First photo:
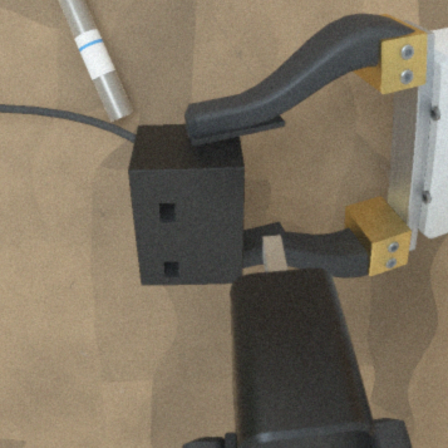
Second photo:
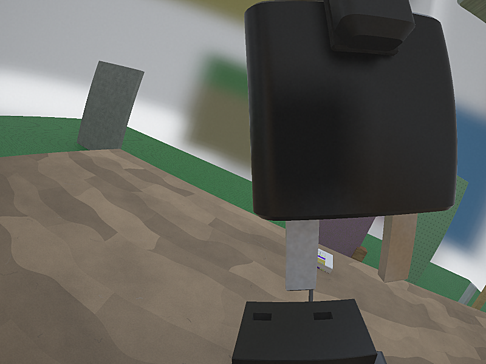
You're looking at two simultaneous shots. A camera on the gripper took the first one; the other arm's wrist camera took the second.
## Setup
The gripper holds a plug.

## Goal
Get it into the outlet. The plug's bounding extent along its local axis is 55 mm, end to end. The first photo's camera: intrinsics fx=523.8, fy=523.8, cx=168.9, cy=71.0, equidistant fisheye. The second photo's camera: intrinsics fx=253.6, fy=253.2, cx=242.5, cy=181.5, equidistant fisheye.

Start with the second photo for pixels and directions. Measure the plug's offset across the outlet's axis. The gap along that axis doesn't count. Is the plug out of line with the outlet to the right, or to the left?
right

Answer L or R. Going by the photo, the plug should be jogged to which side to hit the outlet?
L

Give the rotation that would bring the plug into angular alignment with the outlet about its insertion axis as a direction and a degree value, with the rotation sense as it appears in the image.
clockwise 2 deg

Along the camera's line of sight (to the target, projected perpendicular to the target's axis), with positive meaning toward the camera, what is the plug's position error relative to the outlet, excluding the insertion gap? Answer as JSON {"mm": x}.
{"mm": 24}
